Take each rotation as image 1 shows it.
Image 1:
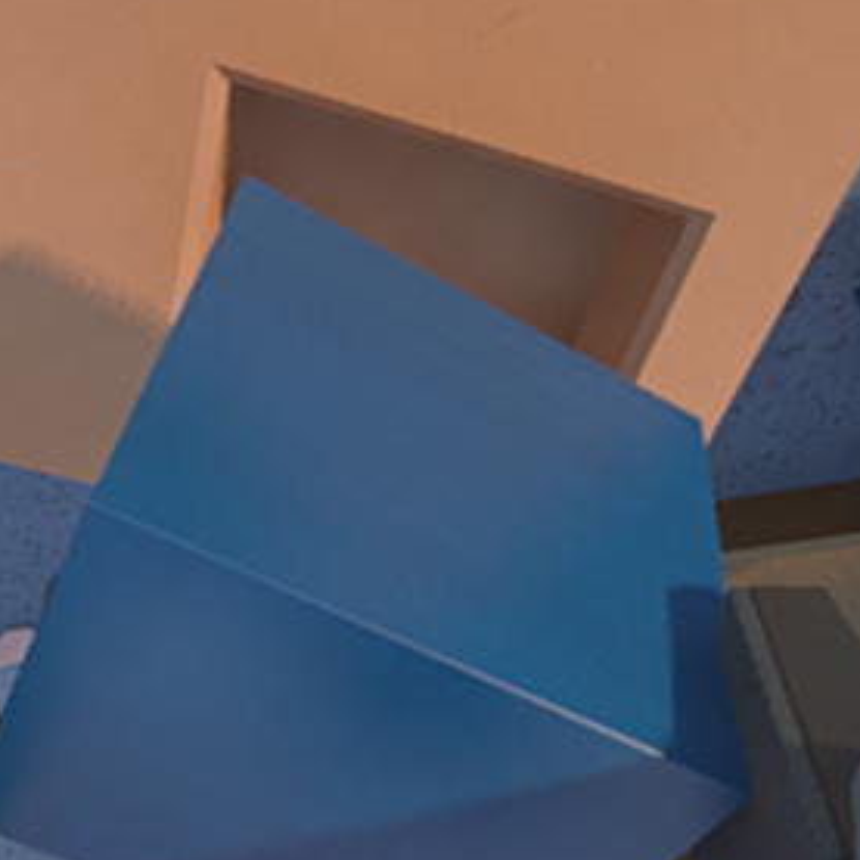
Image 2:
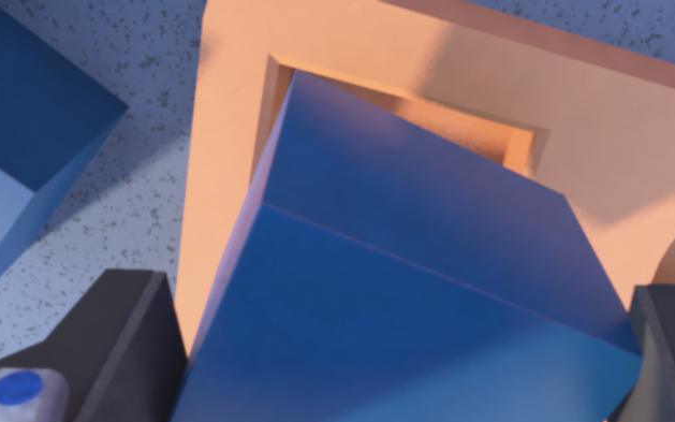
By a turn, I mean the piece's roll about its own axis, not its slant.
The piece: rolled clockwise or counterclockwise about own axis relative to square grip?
Clockwise

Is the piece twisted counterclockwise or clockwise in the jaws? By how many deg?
Clockwise, 26°
